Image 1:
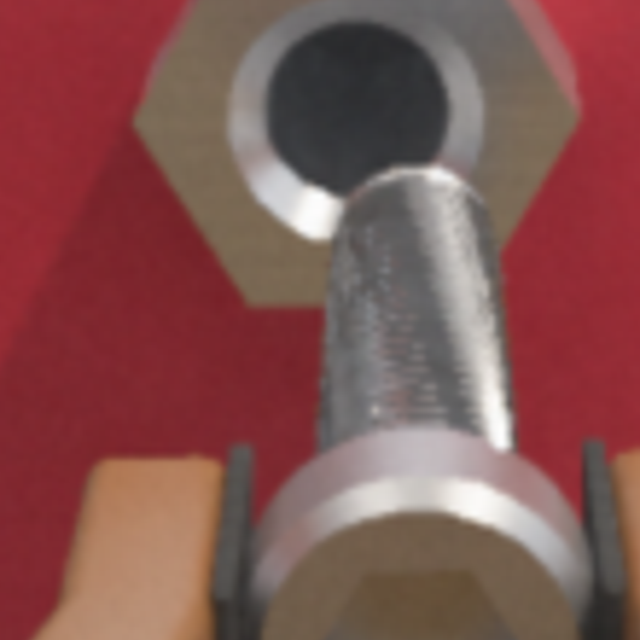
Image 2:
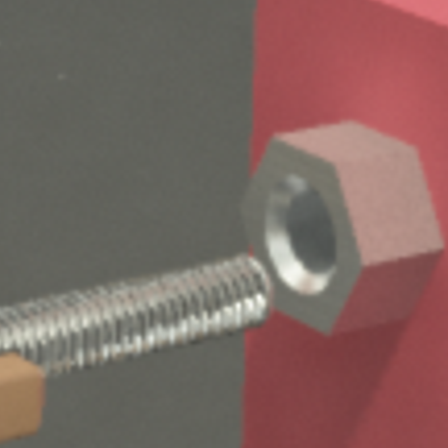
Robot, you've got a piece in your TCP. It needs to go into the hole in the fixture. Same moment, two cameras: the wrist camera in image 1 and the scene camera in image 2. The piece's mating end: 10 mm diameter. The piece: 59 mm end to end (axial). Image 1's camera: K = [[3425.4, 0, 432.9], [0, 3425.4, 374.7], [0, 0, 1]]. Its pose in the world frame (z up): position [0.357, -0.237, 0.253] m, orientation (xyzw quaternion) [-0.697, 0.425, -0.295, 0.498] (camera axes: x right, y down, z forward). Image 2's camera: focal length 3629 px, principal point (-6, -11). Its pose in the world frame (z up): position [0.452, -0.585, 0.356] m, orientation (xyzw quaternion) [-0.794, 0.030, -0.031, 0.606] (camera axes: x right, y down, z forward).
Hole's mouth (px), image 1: (355, 120)
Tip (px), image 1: (414, 245)
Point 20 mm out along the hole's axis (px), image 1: (345, 214)
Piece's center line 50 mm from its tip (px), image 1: (418, 576)
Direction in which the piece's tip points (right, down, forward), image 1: [-0.01, -0.33, 0.94]
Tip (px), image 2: (251, 291)
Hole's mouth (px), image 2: (300, 235)
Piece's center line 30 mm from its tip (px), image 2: (60, 334)
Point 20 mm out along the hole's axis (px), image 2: (175, 260)
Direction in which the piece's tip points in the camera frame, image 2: [0.84, -0.13, 0.53]
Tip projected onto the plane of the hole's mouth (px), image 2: (315, 277)
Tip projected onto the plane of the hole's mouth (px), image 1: (416, 195)
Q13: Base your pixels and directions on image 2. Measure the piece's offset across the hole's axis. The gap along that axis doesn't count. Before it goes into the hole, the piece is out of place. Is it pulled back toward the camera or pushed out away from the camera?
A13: Pulled back
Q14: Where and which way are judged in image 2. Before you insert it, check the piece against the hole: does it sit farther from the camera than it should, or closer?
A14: Closer
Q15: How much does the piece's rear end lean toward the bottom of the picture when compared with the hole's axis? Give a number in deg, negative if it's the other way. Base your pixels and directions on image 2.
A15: 0.4
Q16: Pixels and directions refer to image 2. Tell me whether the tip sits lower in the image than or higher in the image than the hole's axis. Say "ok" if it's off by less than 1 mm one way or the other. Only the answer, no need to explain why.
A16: Lower
